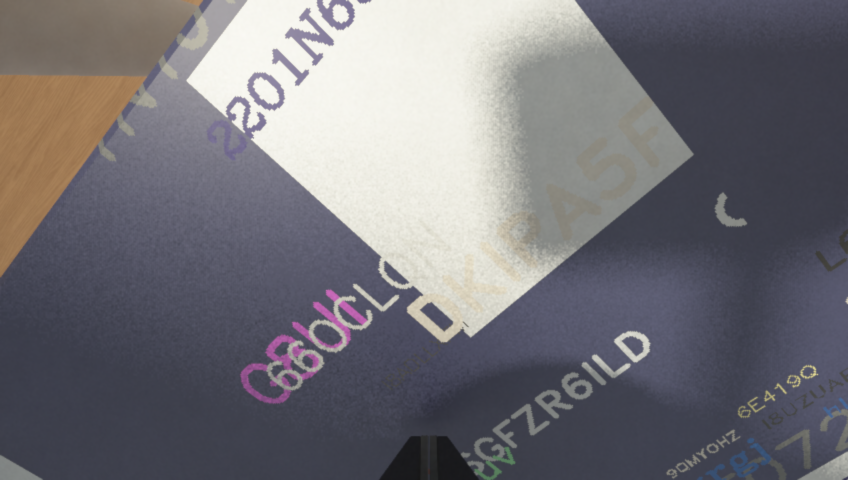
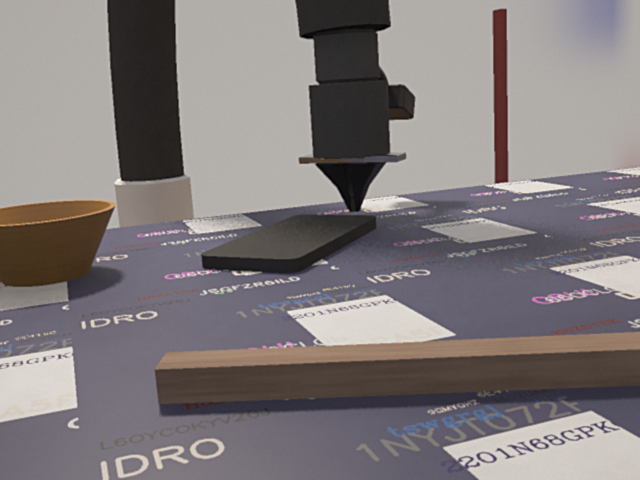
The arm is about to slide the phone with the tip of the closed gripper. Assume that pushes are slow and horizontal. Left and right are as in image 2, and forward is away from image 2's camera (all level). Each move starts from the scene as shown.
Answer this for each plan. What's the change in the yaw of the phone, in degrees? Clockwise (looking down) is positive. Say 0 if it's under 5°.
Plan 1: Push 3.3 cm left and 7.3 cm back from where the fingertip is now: 0
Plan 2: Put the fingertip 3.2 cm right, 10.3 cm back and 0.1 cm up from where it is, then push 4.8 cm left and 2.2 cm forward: -14
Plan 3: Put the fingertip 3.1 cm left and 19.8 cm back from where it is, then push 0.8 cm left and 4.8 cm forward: 10
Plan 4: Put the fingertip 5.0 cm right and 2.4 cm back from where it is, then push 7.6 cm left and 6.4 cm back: 0
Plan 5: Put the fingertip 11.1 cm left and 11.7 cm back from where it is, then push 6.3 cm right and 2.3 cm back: -30
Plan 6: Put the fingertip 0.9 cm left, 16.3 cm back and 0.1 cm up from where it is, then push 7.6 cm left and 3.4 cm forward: 39
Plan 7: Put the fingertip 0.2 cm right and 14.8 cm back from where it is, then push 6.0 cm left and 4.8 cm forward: 0
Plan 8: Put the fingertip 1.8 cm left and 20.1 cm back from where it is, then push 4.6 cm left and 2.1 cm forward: 13
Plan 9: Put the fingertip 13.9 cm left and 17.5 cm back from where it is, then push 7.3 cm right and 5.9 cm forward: -13
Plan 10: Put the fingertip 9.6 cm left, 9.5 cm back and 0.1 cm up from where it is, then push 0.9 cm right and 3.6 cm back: -11
